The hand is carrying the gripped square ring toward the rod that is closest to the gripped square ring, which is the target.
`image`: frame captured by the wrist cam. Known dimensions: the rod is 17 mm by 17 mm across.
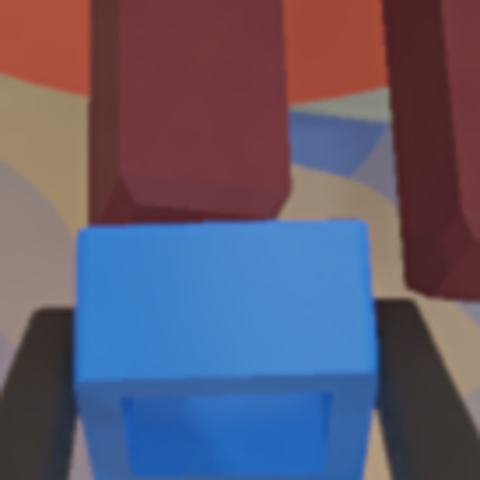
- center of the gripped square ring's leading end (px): (223, 289)
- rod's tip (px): (186, 243)
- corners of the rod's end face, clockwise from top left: (135, 203), (267, 217), (233, 279), (109, 267)
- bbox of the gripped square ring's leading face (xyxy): [75, 216, 368, 352]
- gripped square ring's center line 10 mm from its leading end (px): (226, 389)
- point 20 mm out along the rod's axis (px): (189, 428)
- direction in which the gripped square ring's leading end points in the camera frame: [-0.02, -0.88, 0.47]
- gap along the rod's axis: 10.9 mm
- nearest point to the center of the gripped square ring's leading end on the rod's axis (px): (188, 341)
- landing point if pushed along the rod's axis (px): (220, 187)
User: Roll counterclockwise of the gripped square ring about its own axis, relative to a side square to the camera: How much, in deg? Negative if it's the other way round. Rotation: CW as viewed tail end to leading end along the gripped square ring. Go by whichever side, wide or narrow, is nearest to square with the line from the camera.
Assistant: 0
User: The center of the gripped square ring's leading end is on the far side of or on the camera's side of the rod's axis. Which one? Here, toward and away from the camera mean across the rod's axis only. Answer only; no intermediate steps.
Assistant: camera's side
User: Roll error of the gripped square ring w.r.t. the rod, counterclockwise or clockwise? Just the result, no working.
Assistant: counterclockwise
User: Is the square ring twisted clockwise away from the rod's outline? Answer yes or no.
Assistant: No
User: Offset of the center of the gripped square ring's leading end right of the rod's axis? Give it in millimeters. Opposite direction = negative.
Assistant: +3.4
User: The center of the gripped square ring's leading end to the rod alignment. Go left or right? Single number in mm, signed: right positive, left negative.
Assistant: -3.4
